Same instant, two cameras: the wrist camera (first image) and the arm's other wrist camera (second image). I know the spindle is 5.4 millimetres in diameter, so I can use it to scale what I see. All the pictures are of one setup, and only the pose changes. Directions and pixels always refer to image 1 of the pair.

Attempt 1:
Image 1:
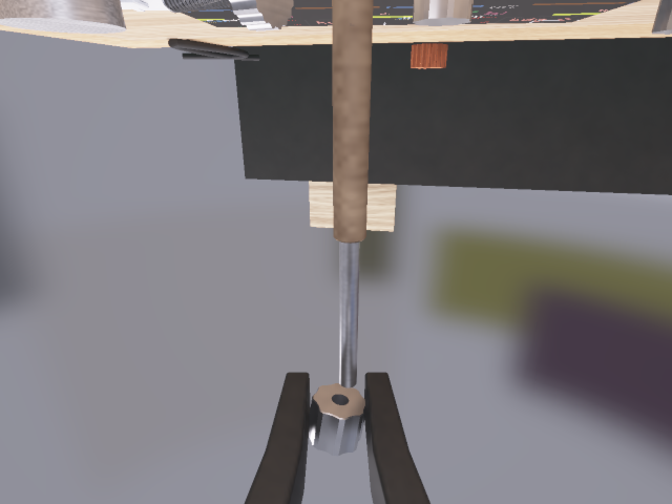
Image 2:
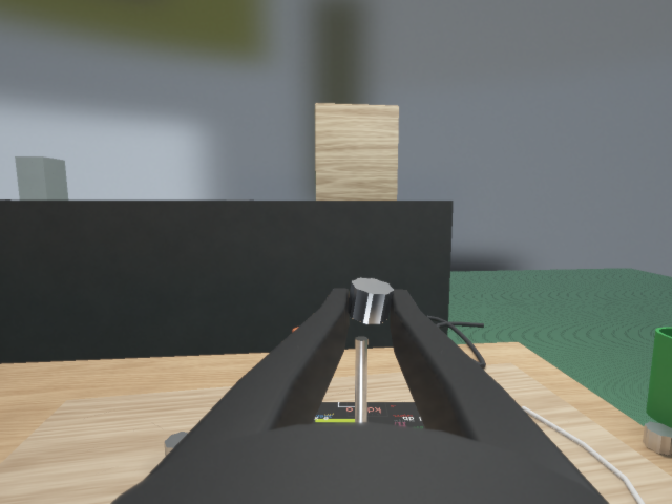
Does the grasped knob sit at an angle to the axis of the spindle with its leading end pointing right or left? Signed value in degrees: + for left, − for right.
-9
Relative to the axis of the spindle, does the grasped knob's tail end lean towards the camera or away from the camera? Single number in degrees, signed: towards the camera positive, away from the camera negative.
8
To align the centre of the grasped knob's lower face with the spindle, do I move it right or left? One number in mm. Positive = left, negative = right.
-2
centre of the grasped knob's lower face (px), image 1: (340, 399)
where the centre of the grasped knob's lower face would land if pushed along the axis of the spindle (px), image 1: (340, 375)
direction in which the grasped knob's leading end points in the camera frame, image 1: [0.15, -0.95, -0.26]

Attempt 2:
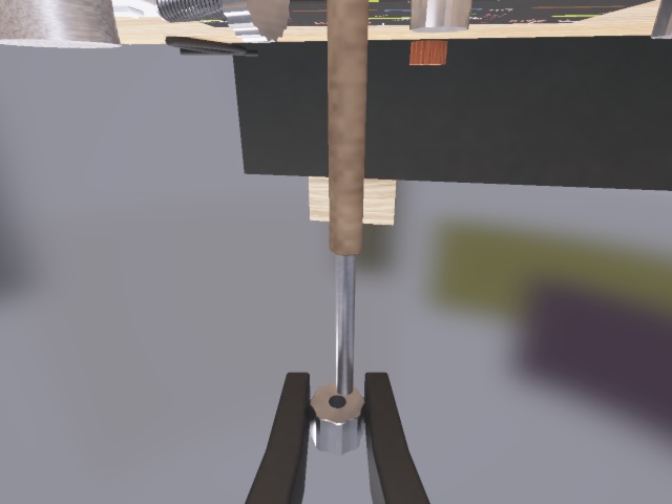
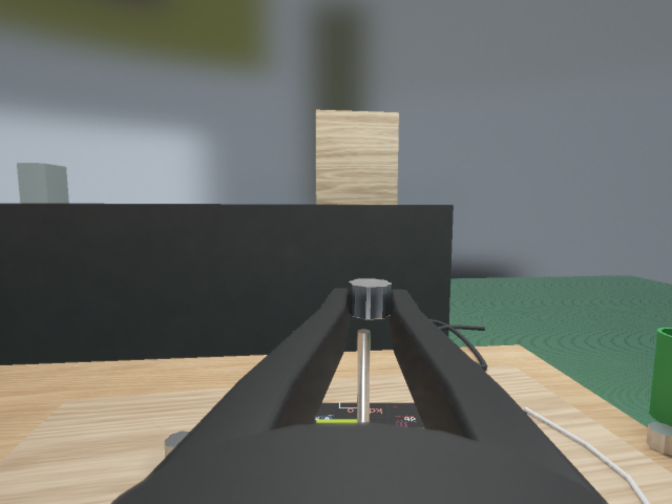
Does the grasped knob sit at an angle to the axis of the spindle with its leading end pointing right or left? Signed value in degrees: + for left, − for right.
-1
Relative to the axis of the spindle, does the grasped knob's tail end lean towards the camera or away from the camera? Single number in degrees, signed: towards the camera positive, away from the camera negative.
0
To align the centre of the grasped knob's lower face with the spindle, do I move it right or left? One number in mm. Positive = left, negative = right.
-2
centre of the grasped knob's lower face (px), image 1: (337, 401)
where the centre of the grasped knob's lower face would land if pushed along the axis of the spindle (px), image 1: (337, 384)
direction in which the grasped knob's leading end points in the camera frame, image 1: [0.01, -0.91, -0.41]
